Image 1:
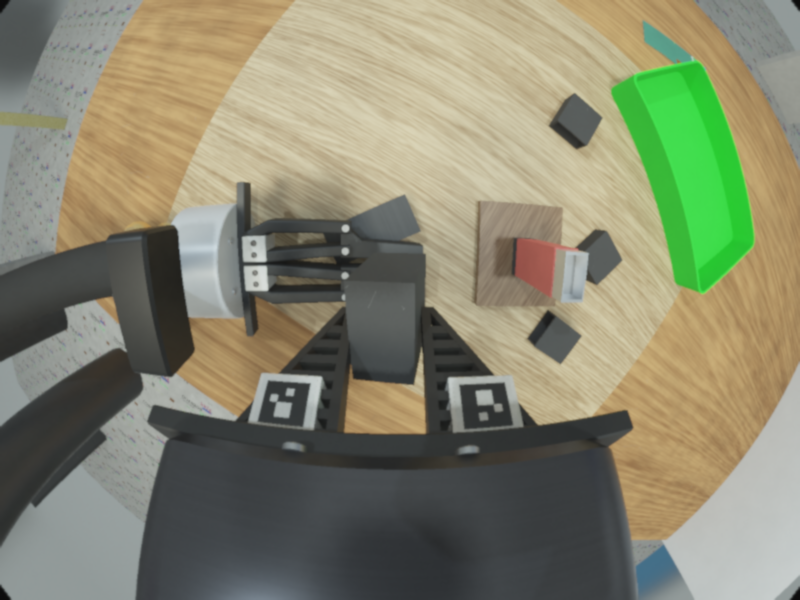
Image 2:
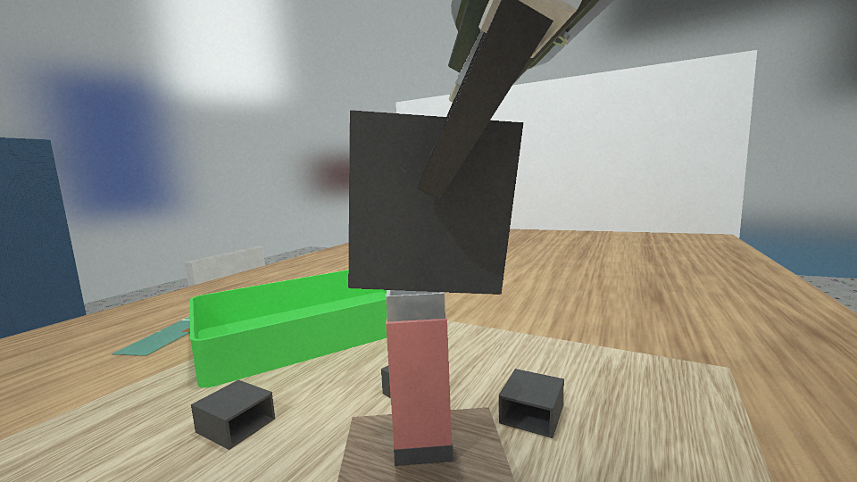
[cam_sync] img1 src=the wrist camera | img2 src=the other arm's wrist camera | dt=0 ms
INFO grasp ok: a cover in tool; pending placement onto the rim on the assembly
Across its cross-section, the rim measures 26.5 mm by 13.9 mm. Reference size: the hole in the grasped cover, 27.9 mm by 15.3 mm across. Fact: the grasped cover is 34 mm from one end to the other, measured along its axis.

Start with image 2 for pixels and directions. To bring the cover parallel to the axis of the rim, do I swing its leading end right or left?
Right

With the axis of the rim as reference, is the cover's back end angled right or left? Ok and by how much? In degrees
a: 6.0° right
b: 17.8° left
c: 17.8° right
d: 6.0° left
a

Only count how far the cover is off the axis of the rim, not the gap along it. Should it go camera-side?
No.

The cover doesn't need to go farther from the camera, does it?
Yes, it does.

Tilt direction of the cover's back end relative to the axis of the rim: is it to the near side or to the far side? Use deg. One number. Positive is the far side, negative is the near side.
-6.7

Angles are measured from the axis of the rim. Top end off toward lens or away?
toward

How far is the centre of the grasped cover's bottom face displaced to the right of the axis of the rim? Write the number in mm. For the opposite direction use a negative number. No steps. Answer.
+3

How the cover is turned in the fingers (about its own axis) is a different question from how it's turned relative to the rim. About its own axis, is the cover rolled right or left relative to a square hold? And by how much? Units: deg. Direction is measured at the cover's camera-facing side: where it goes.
Right, 0.7°

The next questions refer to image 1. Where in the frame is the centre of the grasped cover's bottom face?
(400, 293)

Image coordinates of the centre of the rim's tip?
(575, 277)

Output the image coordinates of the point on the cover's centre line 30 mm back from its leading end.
(383, 329)

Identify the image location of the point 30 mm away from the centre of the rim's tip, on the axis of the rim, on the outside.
(606, 291)

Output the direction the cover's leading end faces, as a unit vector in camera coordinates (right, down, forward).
[0.16, -0.36, 0.92]

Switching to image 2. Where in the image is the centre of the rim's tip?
(415, 290)

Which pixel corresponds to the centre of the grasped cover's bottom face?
(424, 275)

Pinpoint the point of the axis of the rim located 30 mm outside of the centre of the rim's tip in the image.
(411, 227)

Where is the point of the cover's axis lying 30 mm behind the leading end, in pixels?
(433, 139)

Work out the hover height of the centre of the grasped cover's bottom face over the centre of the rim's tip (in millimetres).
31 mm

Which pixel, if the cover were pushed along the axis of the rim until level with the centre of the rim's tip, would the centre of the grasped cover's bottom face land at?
(429, 398)

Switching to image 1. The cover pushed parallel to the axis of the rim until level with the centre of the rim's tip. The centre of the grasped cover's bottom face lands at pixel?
(403, 277)
